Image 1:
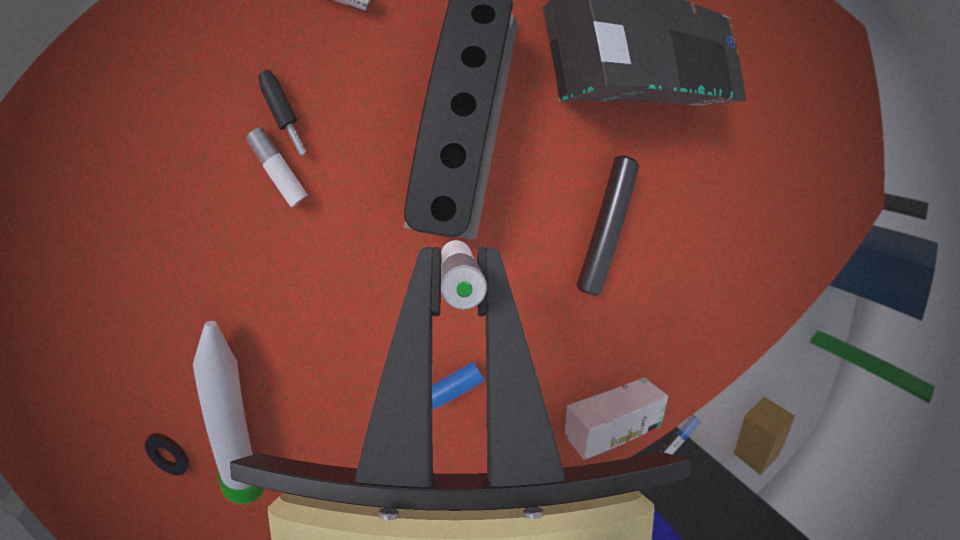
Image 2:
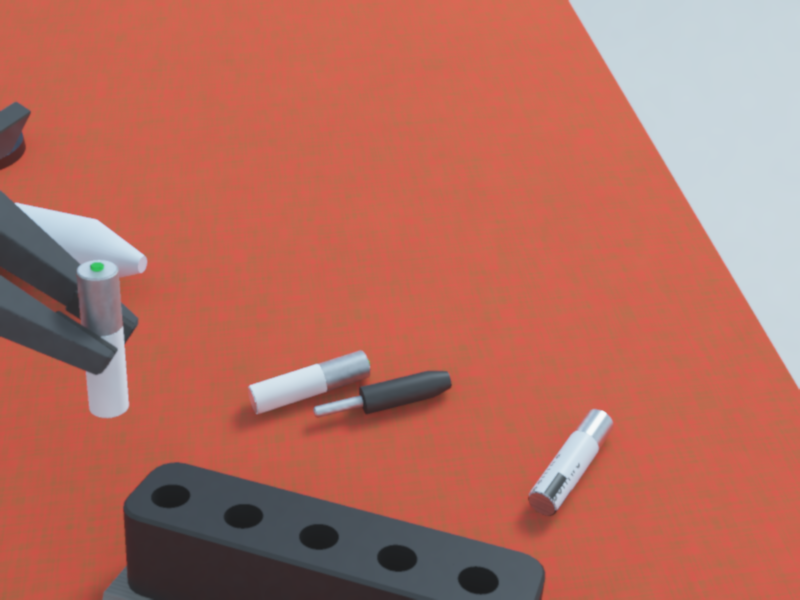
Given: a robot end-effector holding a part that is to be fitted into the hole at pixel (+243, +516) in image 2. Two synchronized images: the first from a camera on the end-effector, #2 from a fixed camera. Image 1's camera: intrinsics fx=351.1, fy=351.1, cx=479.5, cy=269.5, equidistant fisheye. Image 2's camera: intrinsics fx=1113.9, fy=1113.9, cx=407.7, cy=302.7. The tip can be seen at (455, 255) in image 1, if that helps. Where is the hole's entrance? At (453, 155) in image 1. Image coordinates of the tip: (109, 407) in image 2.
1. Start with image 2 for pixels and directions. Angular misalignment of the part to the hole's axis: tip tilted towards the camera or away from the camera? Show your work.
If it were straight, the part would be seen about 57° from end-on
It's seen about 54° from end-on
Its tail end leans 57 - 54 = 3° towards the camera, so its tip points away from the camera
Answer: Away
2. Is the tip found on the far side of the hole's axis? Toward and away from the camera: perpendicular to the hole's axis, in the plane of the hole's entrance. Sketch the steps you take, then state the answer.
Tip at (109, 407), hole at (243, 516)
Gap along the axis ≈ 32.4 mm
Pushed straight in, it lands at (115, 500)
Its miss has a component of 23.7 px away from the camera
Scale that way ≈ 2.16 px/mm
Offset = 23.7 / 2.16 = 11.0 mm
Answer: Yes
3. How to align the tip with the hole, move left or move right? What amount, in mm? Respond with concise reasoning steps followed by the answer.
Tip at (109, 407), hole at (243, 516)
Gap along the axis ≈ 32.4 mm
Pushed straight in, it lands at (115, 500)
Its miss has a component of 127.9 px left
Scale that way ≈ 3.52 px/mm
Offset = 127.9 / 3.52 = 36.3 mm
Answer: Right, 36.3 mm
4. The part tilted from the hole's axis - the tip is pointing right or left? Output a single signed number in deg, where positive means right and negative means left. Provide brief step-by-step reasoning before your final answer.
Tip at (109, 407)
30 mm back along its center line: (101, 315)
If it were straight, that would be at (103, 312)
The difference has a component of 1.5 px left
At about 3.91 px/mm, that's 1.5 / 3.91 = 0.4 mm
Its tail end leans asin(0.4 / 30) = 1° that way, so its tip points right
Answer: +1
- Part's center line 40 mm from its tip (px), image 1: (463, 284)
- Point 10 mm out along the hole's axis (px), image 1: (452, 153)
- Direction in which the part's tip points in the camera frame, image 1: [-0.11, -0.21, 0.97]
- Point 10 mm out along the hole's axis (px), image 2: (243, 488)
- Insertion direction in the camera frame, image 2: [-0.07, 0.88, 0.46]
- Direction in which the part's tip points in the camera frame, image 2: [-0.07, 0.86, 0.51]
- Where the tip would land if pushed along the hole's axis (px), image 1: (456, 242)
